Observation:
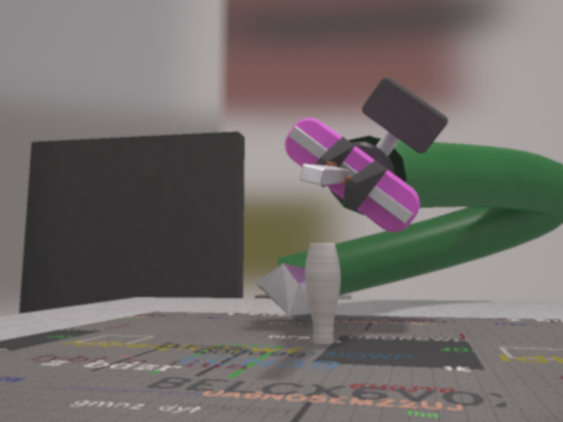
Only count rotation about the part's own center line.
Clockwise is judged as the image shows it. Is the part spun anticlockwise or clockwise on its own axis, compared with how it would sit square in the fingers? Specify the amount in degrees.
23° anticlockwise
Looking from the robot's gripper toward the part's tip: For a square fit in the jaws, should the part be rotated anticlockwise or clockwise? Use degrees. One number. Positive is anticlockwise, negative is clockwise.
23
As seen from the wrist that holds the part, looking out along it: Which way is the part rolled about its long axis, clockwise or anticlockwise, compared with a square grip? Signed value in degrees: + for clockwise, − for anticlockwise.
23
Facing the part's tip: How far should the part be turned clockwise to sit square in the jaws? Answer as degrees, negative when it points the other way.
23
